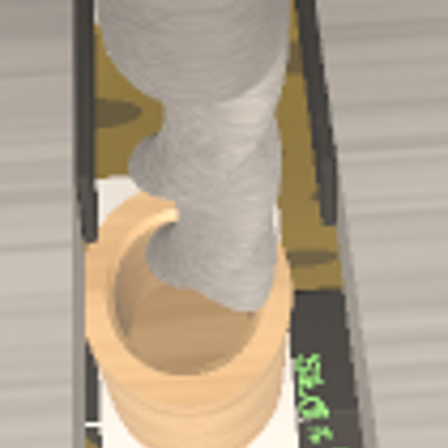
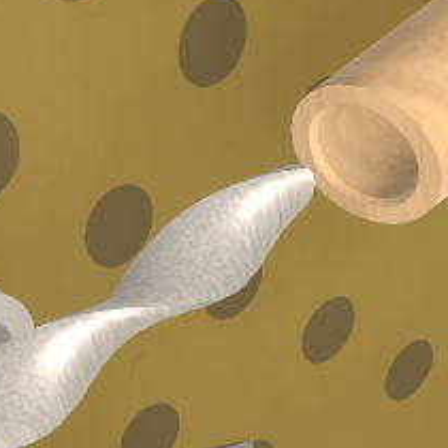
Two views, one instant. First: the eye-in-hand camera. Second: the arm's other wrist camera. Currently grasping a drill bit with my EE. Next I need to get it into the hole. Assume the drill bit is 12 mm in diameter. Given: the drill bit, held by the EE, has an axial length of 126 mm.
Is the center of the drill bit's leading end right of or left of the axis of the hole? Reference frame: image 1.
right

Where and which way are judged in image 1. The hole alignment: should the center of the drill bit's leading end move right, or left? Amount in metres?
0.0029 m left

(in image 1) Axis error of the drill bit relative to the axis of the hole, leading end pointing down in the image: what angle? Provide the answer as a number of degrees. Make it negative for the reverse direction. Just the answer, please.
1

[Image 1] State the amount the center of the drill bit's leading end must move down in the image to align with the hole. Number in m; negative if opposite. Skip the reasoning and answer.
-0.0001

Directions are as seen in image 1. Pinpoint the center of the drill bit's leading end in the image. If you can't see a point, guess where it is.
(212, 265)

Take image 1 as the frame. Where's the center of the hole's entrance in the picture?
(184, 290)

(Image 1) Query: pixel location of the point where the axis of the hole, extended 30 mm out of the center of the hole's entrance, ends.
(175, 222)

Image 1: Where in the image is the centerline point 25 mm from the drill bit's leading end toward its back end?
(207, 197)

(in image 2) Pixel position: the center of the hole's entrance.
(361, 156)

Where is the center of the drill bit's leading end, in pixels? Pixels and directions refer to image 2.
(289, 191)

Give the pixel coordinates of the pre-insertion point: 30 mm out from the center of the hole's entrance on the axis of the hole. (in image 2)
(188, 289)

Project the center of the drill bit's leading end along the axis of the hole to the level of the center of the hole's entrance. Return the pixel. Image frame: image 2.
(360, 137)

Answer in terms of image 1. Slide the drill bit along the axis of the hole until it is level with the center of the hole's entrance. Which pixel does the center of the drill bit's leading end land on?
(214, 291)

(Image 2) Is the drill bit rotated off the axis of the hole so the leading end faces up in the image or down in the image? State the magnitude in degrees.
1° down

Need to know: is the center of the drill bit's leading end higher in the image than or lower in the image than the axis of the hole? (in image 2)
higher

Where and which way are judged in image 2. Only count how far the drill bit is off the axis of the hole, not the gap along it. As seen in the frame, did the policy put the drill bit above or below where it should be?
Above
